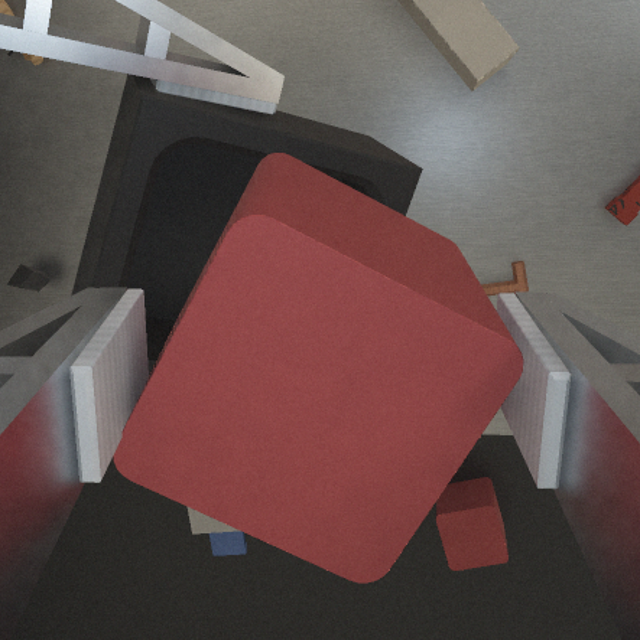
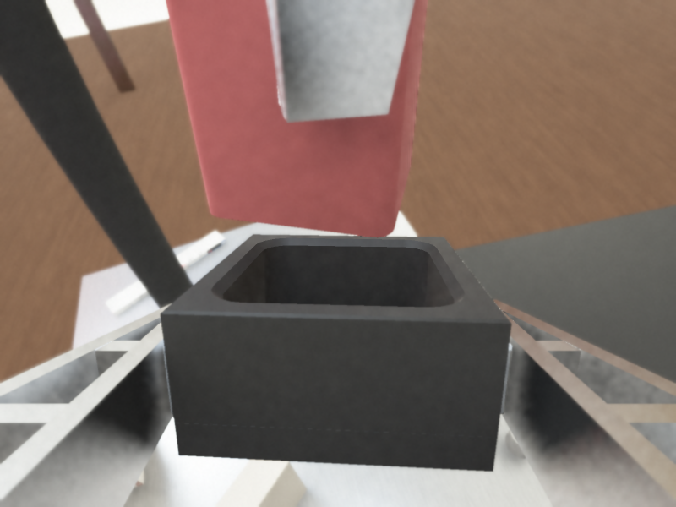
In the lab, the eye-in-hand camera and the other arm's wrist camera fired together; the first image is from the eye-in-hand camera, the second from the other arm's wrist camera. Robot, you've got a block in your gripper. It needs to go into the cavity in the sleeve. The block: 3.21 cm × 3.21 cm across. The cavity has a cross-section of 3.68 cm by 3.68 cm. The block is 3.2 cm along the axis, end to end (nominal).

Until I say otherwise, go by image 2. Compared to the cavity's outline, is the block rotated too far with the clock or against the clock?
with

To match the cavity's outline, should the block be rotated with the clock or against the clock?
against

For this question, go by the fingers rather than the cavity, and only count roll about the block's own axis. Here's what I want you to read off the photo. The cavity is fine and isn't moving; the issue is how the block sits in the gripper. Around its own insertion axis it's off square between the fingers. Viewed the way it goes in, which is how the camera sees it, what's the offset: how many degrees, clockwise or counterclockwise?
28 degrees clockwise

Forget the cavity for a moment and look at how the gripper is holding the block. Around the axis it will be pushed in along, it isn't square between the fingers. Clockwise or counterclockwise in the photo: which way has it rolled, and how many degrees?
clockwise, 28 degrees

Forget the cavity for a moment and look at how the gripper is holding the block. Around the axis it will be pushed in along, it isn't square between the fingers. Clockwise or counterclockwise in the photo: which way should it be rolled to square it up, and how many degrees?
counterclockwise, 28 degrees

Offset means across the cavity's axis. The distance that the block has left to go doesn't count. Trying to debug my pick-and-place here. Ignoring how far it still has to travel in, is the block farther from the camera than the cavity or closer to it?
Farther

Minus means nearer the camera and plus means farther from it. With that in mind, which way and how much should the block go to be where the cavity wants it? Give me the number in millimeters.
-5.7 mm

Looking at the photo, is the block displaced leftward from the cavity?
Yes

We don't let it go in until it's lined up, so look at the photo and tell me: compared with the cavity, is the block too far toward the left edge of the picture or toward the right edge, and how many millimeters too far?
Toward the left edge, 3.9 mm

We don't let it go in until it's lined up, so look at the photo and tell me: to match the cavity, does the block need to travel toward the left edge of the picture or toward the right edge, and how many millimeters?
Toward the right edge, 3.9 mm

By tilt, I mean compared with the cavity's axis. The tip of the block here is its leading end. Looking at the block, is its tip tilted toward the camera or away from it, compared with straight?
away
